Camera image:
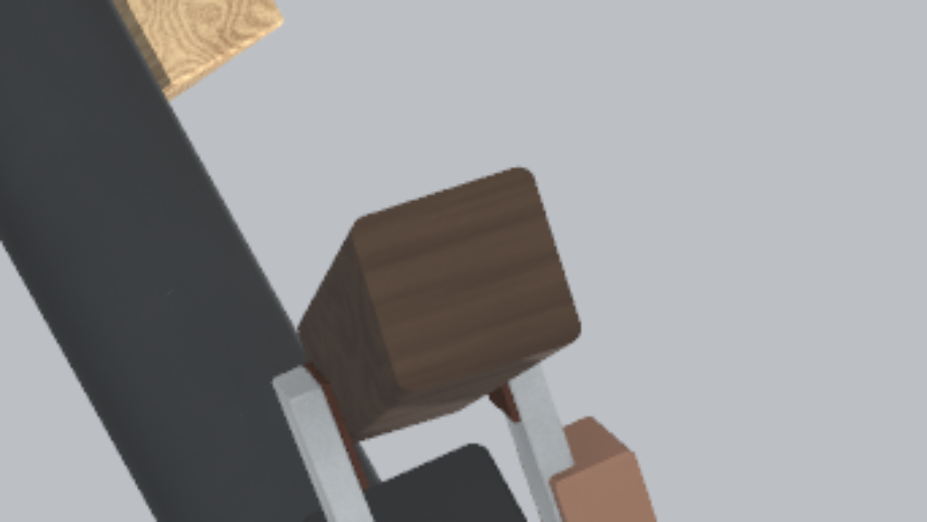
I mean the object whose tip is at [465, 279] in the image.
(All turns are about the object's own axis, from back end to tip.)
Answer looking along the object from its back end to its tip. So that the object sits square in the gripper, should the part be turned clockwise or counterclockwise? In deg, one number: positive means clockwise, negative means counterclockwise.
7

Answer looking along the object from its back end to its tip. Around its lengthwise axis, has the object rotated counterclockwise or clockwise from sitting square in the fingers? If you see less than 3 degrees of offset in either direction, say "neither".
Counterclockwise

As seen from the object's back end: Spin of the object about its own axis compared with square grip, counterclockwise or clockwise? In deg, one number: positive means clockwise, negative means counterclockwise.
-7

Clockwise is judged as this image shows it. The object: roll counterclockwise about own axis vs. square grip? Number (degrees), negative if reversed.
-7
